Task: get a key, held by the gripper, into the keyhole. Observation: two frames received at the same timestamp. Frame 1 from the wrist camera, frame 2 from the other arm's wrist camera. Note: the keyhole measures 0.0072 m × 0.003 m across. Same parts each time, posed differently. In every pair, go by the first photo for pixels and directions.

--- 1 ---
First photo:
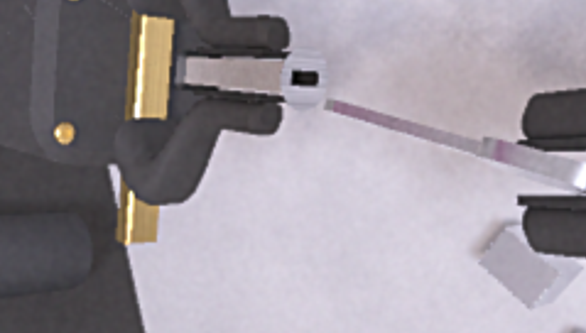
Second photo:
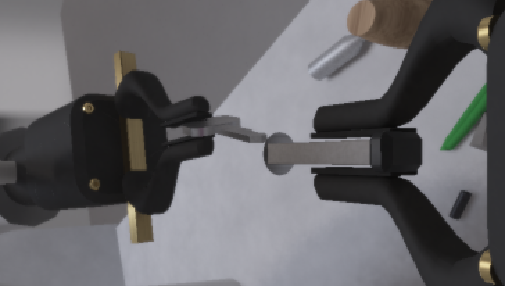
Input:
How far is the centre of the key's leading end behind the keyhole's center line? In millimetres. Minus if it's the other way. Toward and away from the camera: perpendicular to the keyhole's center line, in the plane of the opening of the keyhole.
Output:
0
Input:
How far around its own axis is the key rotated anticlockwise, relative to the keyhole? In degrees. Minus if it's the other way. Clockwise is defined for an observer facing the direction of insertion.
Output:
-13
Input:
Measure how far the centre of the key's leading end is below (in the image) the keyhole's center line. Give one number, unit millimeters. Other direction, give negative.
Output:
5
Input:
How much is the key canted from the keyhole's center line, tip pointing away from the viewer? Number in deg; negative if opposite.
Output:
-13

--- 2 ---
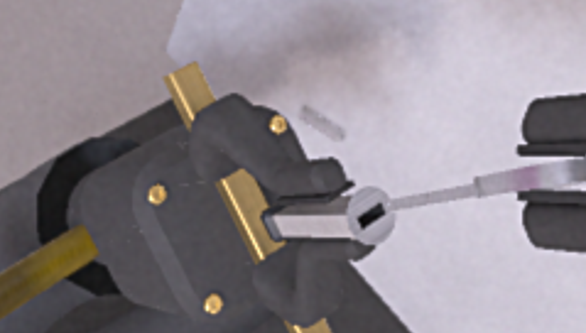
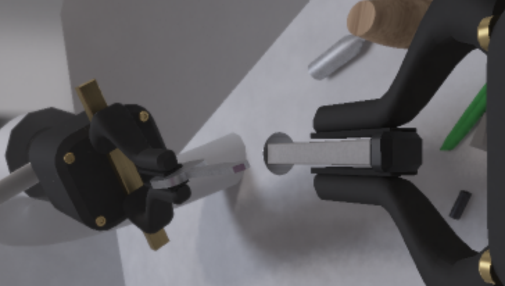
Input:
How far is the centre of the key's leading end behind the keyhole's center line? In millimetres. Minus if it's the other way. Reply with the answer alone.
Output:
-3
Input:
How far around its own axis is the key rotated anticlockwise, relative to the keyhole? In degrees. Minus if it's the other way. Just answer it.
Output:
-23
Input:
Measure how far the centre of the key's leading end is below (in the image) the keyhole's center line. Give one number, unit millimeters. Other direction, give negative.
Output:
-2
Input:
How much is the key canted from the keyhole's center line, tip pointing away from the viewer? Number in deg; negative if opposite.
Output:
2

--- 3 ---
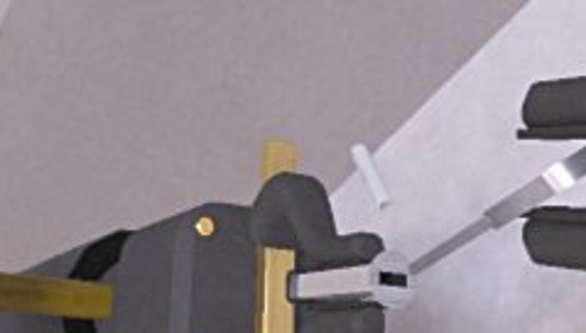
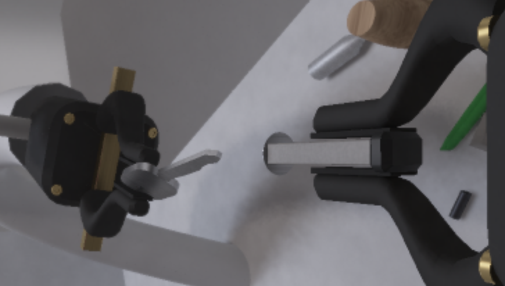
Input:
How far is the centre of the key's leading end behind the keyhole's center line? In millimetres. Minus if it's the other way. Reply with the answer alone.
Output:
-8
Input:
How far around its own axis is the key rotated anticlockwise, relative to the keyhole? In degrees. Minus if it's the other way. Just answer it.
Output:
32
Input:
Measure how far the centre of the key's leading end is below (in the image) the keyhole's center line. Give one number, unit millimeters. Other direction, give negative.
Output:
-2
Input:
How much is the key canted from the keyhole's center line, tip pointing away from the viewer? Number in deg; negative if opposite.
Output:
3

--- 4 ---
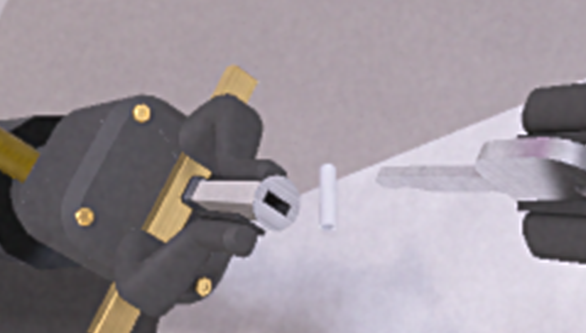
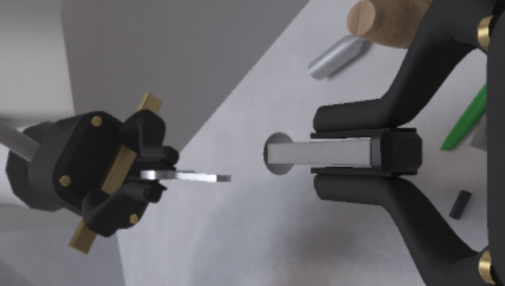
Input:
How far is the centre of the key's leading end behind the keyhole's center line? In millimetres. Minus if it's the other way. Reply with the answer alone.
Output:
6
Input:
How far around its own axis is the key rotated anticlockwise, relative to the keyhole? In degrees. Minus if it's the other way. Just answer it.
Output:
1
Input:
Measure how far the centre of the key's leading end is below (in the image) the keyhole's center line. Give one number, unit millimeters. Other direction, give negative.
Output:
-6
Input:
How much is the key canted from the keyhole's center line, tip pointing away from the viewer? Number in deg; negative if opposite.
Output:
1

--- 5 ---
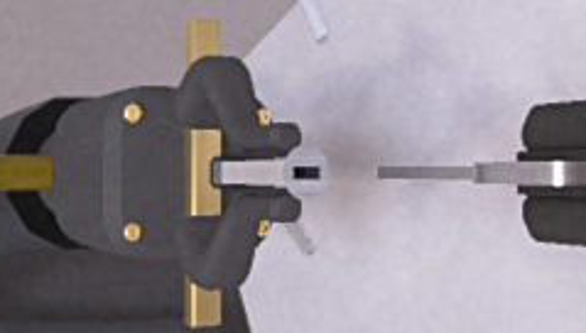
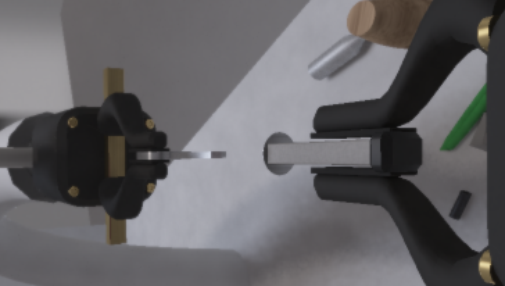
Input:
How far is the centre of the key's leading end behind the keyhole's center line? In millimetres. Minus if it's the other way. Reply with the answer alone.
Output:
0
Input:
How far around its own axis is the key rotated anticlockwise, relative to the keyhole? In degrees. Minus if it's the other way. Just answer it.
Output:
0
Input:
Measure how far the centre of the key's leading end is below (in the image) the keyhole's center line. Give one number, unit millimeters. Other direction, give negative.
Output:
0
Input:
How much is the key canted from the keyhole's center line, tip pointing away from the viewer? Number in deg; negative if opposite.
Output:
0
